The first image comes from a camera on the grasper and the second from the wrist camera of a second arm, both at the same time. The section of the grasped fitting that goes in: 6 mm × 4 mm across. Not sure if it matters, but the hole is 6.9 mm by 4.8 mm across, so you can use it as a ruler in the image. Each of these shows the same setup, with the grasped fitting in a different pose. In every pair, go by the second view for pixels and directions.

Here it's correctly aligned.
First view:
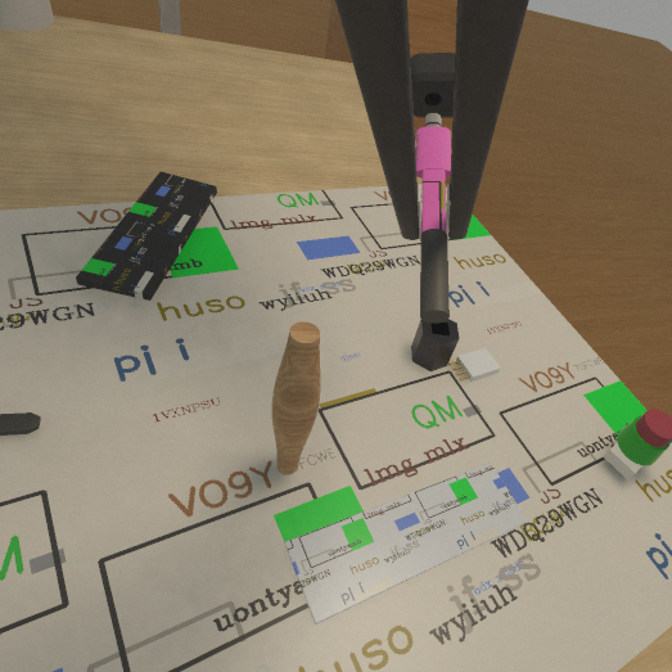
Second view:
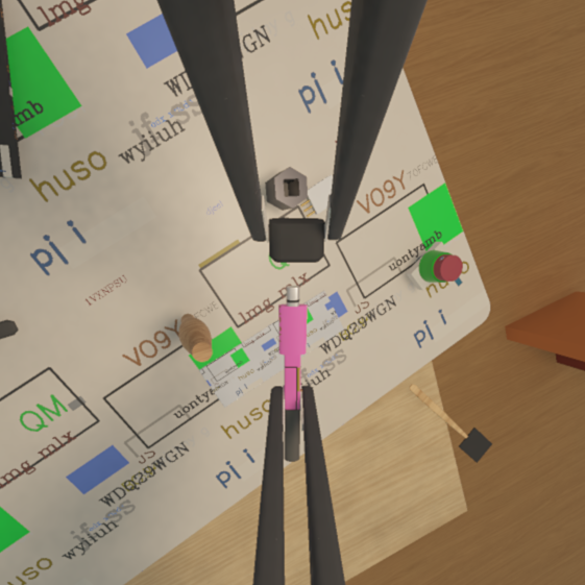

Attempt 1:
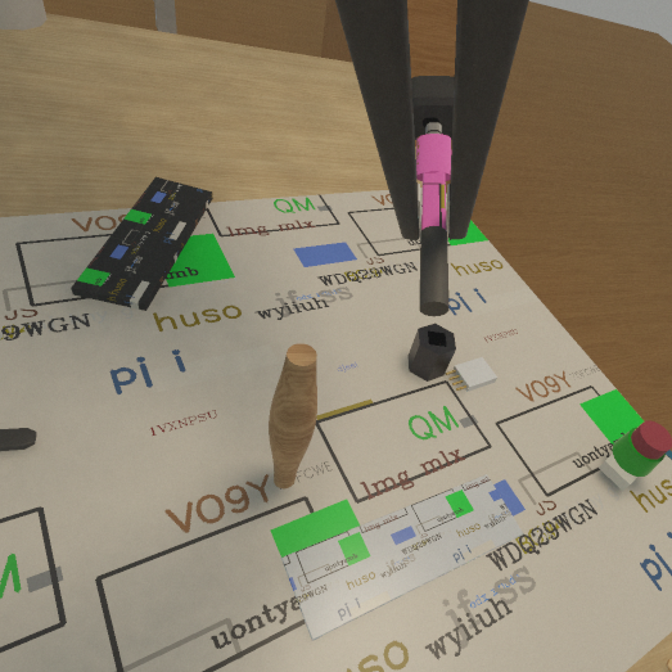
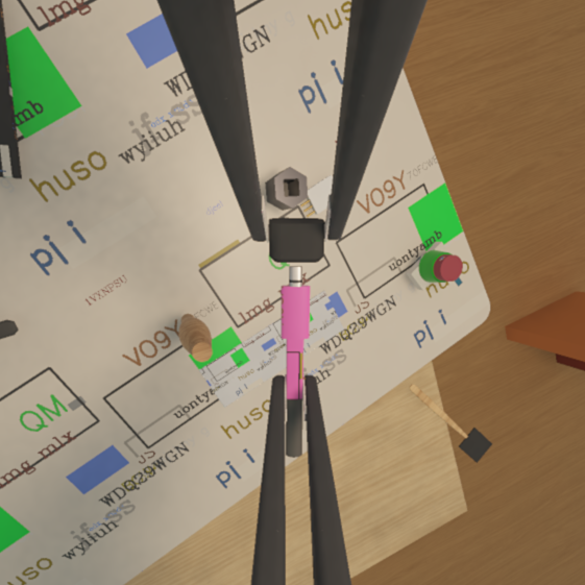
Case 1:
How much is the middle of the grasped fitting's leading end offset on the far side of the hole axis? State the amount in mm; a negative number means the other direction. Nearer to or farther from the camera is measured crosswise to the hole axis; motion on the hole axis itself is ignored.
-0.3

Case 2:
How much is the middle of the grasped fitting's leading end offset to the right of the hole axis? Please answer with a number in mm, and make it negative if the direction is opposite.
1.2

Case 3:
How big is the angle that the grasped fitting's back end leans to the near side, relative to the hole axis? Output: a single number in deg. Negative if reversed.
5

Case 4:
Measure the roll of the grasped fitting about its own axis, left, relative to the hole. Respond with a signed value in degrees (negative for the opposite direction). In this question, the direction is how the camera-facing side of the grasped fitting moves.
1
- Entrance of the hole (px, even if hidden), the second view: [293, 259]

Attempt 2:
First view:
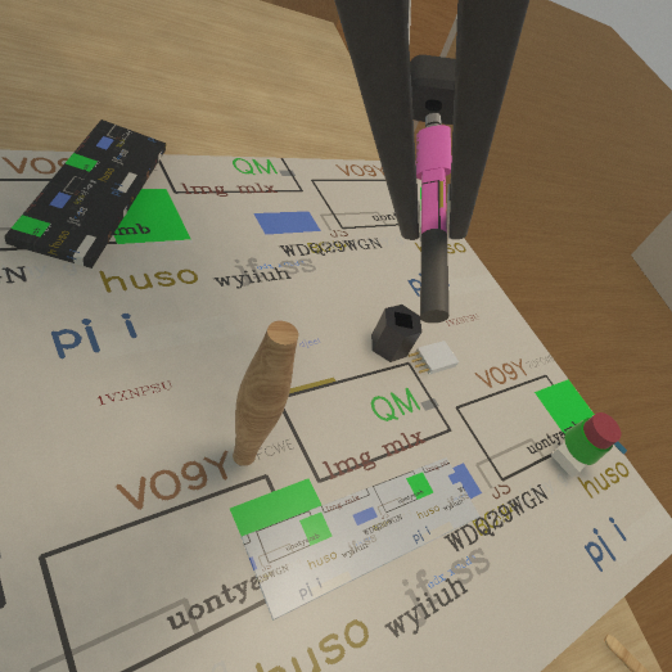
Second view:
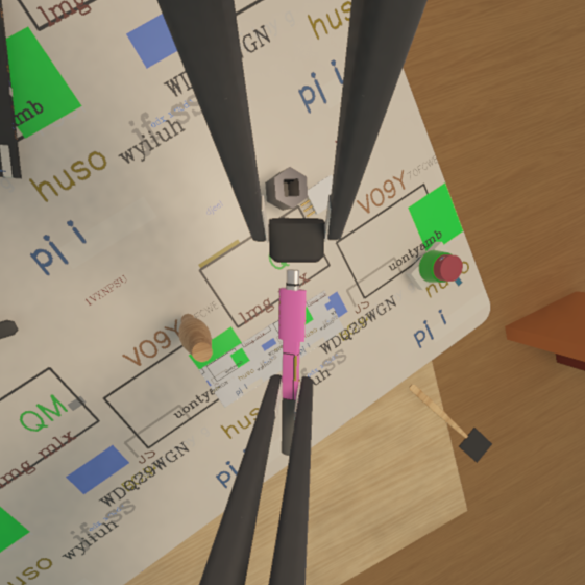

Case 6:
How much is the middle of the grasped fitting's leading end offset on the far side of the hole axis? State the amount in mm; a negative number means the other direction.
1.6

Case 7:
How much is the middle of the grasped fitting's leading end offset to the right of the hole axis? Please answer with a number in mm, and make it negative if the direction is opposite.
-0.1

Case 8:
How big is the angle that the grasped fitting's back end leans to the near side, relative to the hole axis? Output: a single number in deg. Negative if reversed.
4

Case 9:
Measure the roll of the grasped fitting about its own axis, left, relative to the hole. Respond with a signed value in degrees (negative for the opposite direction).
20
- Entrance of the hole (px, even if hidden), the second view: [293, 259]

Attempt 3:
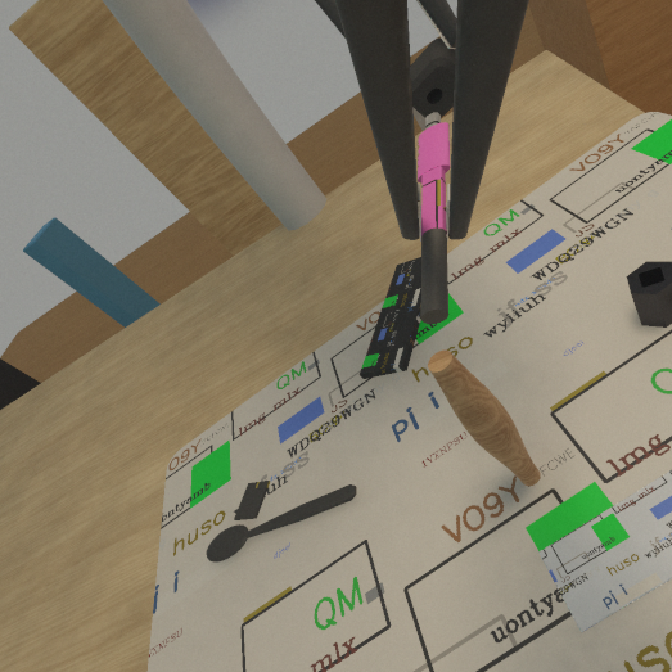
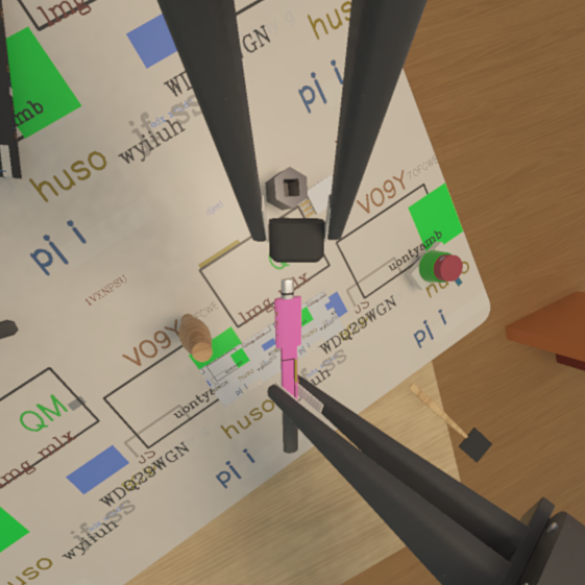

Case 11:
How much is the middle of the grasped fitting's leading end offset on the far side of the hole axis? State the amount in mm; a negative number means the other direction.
1.7

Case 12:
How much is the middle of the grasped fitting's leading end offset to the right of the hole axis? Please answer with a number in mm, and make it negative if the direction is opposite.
-2.5

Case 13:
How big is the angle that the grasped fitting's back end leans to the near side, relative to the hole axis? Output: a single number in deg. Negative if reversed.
-1

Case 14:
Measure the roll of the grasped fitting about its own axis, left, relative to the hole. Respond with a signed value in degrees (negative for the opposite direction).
-16
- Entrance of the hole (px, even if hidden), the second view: [293, 259]

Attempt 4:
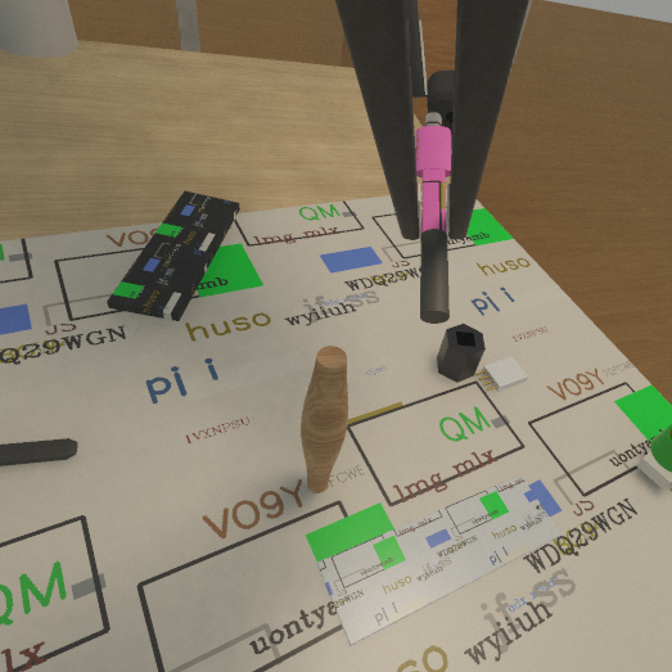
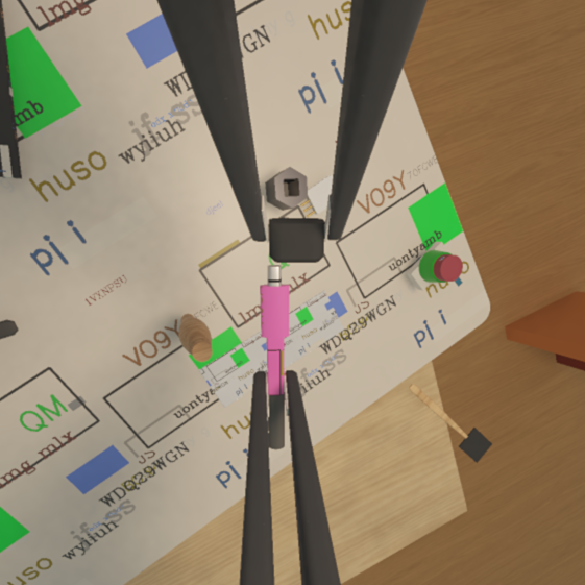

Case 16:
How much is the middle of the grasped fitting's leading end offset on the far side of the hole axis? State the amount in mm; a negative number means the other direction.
-2.1

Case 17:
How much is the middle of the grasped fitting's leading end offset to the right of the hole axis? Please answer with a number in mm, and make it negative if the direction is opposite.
-8.1

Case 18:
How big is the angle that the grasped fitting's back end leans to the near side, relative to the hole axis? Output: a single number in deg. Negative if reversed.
0

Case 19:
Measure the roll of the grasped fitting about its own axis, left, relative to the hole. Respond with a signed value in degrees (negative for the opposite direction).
-3
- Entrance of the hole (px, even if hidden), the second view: [293, 259]
